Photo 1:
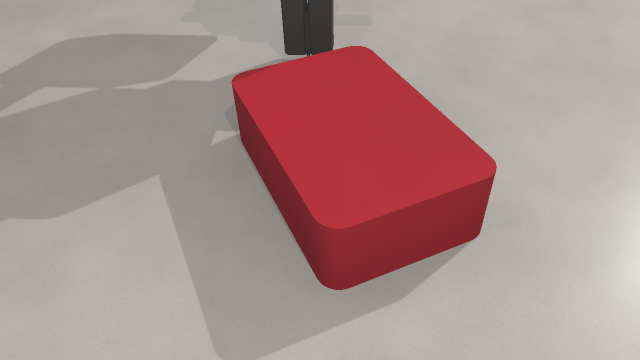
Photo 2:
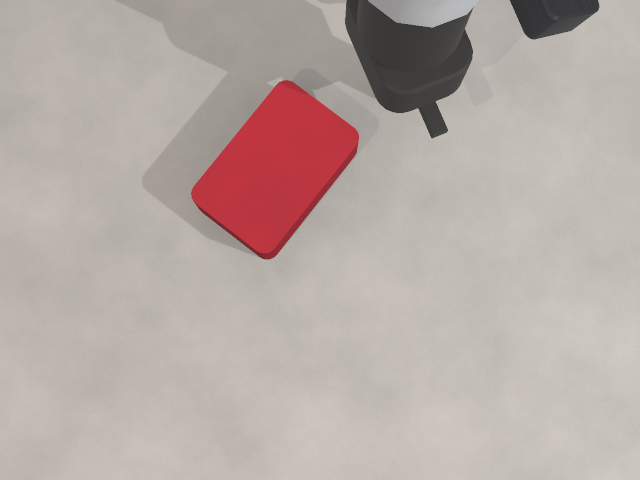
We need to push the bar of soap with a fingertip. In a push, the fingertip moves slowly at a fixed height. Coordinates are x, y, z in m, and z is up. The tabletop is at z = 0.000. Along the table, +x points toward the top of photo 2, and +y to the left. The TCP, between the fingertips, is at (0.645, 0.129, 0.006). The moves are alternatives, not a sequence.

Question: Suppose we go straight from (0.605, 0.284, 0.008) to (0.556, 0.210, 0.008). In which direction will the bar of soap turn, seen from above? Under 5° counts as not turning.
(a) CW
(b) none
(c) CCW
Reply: c

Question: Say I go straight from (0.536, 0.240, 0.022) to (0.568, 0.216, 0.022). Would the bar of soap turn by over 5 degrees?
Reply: No

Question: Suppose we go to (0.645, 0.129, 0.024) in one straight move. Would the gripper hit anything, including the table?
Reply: No.

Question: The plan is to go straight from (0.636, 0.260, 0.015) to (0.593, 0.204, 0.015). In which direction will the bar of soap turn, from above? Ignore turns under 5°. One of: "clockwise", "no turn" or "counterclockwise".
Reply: no turn

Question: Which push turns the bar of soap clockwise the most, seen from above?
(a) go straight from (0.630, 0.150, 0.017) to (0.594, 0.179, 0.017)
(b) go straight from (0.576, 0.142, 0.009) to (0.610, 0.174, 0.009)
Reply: (a)

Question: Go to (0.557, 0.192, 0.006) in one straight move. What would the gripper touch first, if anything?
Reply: The bar of soap

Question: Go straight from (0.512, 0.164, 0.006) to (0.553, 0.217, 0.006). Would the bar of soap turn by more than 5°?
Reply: Yes

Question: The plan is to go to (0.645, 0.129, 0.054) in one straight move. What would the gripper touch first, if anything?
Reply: Nothing

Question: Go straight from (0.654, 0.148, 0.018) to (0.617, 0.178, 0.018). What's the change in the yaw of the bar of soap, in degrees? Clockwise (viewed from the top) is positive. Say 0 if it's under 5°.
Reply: 0
